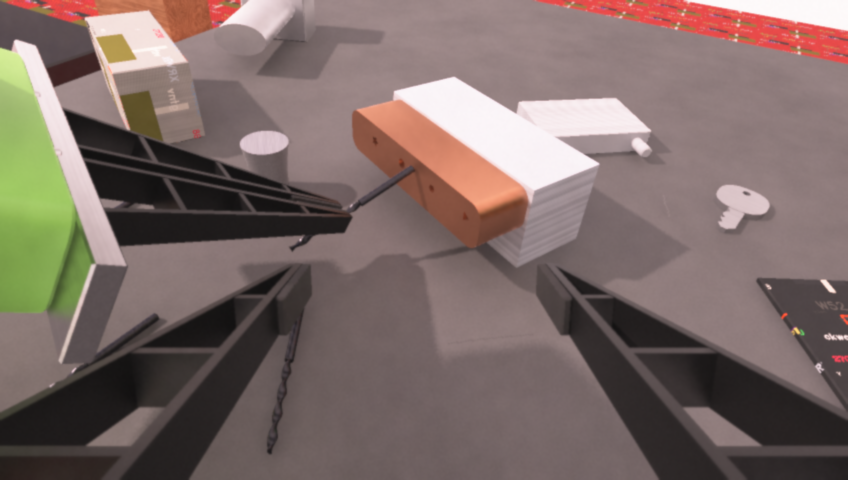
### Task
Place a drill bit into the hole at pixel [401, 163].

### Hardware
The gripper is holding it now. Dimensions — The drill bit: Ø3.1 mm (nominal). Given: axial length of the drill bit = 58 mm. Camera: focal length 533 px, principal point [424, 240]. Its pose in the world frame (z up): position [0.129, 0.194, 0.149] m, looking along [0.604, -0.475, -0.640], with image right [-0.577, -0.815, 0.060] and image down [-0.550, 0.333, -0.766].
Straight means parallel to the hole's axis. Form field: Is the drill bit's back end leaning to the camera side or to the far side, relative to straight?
The back end leans 13.8° to the far side.
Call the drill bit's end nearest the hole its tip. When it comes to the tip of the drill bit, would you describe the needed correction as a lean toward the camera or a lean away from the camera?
Away
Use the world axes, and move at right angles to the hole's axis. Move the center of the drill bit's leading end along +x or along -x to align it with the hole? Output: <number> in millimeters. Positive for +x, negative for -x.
9.6
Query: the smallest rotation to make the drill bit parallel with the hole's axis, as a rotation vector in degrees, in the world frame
[20, 0, 2]
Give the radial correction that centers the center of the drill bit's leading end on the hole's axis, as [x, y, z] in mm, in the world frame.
[9.6, 0.0, -3.4]
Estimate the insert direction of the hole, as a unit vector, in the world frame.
[0.00, -1.00, 0.00]
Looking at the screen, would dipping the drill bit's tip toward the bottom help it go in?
Yes
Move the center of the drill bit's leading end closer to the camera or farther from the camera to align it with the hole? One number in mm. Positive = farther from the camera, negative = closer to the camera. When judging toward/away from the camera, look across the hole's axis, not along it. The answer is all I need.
9.7
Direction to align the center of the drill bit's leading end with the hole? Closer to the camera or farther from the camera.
Farther
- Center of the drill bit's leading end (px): [413, 168]
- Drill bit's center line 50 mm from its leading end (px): [308, 237]
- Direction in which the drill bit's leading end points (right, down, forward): [0.80, -0.56, 0.21]
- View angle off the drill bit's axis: 74.6°
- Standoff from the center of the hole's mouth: 1.0 mm
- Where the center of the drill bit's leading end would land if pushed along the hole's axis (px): [415, 167]
